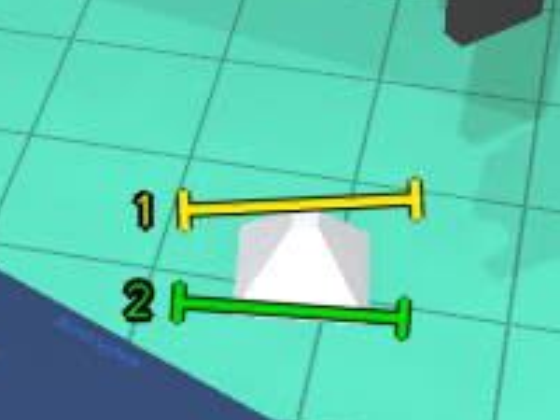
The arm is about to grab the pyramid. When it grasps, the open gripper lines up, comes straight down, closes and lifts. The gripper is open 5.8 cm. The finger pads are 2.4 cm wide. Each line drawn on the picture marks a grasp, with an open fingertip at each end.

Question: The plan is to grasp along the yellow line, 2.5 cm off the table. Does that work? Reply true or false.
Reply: false
